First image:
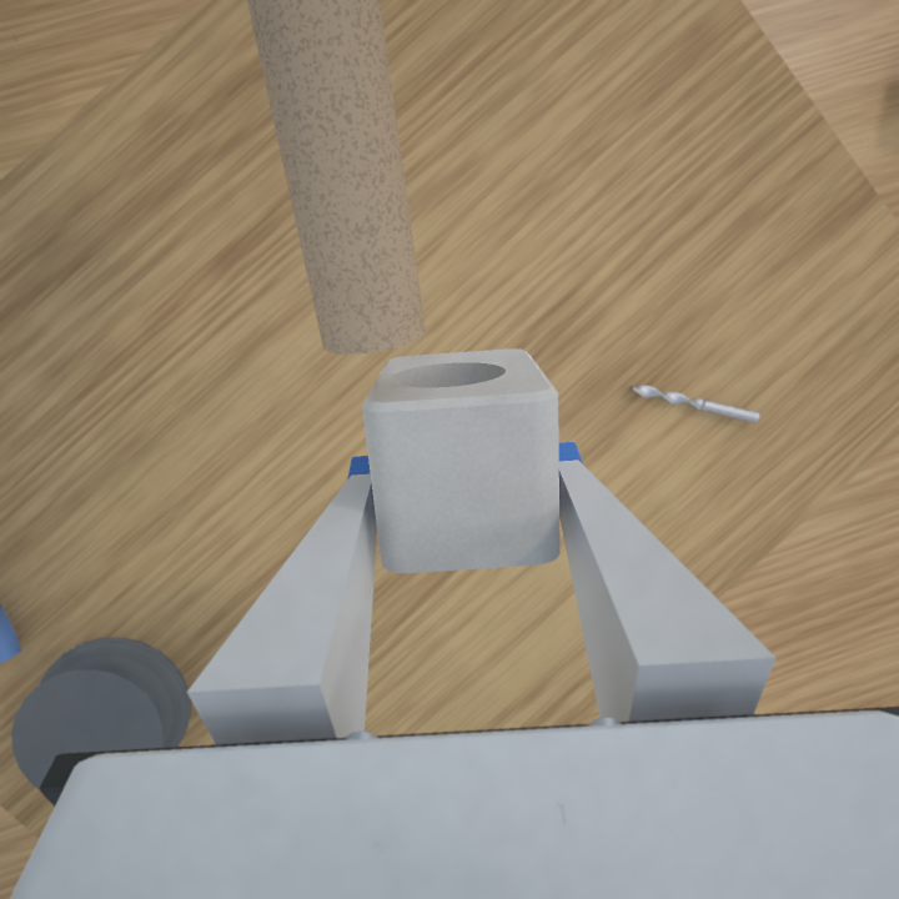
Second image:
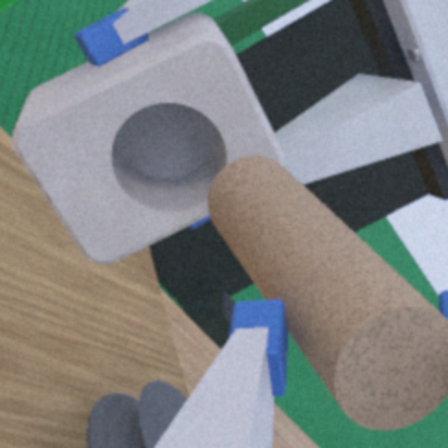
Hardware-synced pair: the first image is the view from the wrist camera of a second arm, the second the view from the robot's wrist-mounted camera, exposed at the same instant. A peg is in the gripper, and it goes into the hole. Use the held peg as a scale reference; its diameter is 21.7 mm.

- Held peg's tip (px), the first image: (374, 338)
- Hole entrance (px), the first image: (447, 374)
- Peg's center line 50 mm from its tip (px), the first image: (324, 56)
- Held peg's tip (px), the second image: (252, 199)
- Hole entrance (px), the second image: (170, 158)
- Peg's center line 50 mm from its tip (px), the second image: (321, 279)
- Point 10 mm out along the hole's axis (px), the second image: (172, 170)
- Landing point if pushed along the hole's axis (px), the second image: (246, 185)
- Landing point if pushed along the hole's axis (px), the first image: (380, 391)

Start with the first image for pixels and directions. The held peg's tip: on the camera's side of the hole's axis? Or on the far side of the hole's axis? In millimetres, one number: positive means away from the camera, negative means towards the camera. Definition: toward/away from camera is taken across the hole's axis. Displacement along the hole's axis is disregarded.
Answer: -12

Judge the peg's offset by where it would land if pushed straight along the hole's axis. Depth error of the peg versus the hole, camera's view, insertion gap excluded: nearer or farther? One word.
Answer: nearer

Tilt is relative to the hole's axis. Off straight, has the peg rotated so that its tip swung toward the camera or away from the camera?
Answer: Away from the camera

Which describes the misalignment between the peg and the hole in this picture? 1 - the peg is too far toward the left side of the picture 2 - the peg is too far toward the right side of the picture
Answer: 1

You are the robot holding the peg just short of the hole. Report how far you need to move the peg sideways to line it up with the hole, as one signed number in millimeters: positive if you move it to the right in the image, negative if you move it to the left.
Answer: +15 mm

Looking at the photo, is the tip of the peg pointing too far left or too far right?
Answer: It's pointing too far right.

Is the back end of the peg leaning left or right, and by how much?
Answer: Left, 3.3°

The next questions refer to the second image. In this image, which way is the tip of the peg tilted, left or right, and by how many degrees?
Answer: Left, 7.4 degrees

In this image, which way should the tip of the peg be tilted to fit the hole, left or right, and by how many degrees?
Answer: Right, 7.4 degrees
